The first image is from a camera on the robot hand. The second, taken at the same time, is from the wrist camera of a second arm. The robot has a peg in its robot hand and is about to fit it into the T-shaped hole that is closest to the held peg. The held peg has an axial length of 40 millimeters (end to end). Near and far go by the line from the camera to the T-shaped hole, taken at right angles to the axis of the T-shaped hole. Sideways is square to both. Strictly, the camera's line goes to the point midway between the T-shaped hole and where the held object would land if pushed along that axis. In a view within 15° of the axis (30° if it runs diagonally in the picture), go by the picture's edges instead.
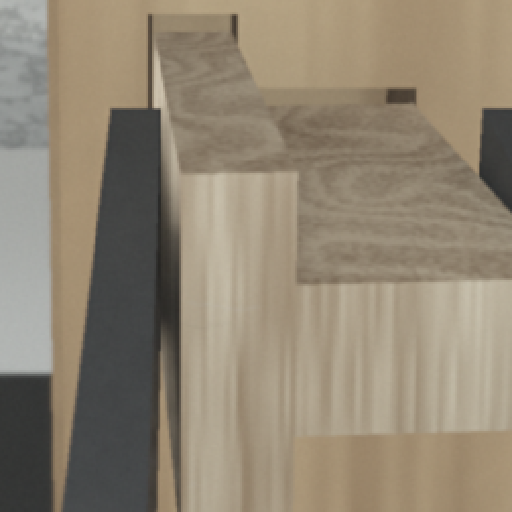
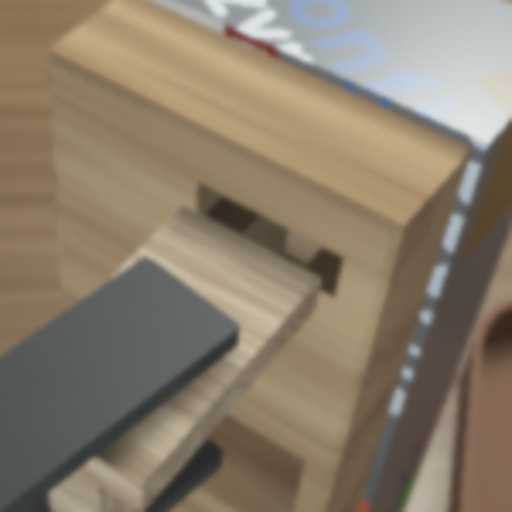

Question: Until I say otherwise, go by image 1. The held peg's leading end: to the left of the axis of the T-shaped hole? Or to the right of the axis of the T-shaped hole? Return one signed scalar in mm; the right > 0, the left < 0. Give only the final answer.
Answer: -0.1
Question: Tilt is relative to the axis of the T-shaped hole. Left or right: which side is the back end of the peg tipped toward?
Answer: Right
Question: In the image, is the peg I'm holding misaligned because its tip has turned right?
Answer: No
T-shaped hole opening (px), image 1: (281, 145)
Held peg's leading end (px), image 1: (283, 157)
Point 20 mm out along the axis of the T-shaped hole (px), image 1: (300, 220)
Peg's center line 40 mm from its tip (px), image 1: (374, 358)
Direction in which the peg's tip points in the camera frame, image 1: [-0.06, -0.14, 0.99]
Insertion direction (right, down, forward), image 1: [0.00, -0.14, 0.99]
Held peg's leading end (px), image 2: (245, 294)
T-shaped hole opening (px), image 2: (260, 279)
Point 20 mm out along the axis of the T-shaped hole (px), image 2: (180, 362)
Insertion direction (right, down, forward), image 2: [0.60, -0.63, 0.49]
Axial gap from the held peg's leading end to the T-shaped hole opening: 3.9 mm
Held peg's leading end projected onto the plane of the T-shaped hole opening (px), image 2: (260, 278)
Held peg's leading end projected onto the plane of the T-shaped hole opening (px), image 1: (280, 145)
